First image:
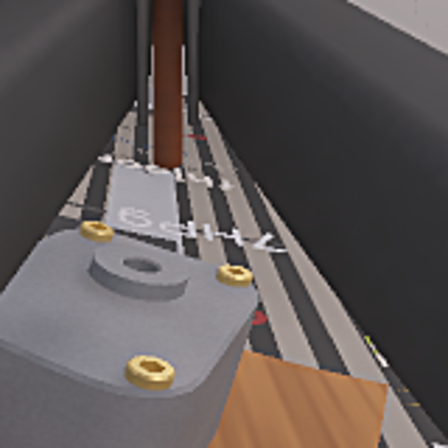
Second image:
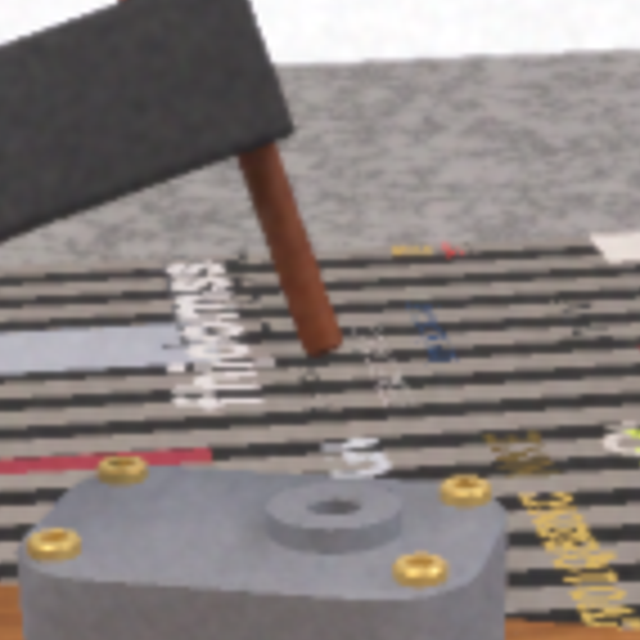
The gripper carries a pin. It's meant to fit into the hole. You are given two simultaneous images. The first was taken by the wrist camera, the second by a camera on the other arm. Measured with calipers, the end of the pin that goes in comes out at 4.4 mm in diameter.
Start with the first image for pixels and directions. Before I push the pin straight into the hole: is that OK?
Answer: No. Tilt the pin's top 11.7° right and 18.2° away from the camera, pivoting on its lower end. Then push it straight in.
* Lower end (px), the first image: (168, 164)
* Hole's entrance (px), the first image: (141, 264)
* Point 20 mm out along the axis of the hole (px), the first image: (172, 147)
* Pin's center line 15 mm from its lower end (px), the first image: (168, 77)
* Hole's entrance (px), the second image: (334, 505)
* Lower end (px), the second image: (326, 353)
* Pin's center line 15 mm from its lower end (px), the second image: (278, 217)
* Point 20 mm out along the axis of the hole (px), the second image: (330, 327)
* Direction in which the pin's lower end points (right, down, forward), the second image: [0.33, 0.90, 0.28]
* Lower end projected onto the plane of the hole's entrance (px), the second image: (329, 505)
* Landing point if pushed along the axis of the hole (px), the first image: (141, 265)

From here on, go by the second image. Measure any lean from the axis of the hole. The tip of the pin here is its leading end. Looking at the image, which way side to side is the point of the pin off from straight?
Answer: Right
